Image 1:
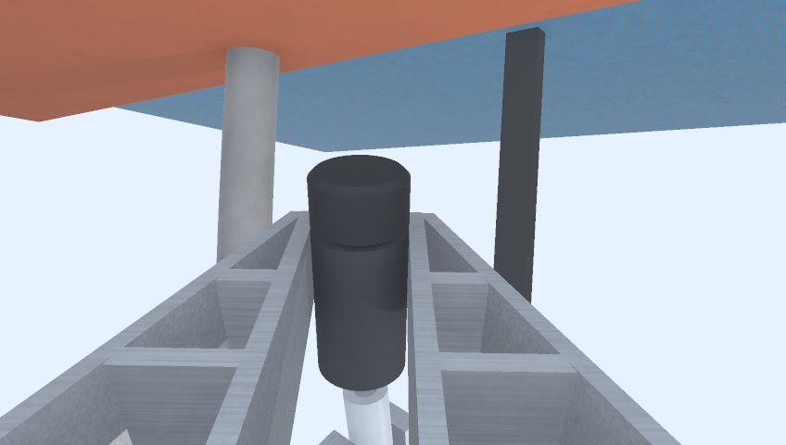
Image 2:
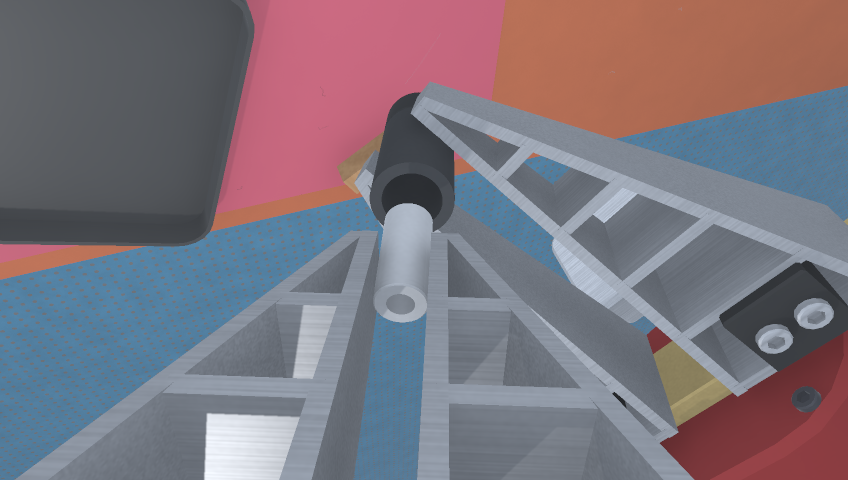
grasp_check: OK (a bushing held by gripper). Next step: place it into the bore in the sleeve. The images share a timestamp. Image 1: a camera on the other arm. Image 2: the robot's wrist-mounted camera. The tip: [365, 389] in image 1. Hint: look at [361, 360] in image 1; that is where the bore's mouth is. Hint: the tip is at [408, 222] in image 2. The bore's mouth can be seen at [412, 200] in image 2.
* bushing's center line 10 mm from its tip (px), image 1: [370, 433]
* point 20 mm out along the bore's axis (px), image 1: [363, 444]
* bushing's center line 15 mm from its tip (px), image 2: [402, 286]
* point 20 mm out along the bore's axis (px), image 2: [404, 269]
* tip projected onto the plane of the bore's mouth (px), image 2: [410, 203]
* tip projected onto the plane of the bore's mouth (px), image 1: [364, 360]

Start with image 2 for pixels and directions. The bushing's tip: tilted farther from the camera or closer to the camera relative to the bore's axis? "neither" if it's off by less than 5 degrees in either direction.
closer

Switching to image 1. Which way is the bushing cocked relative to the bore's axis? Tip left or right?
left
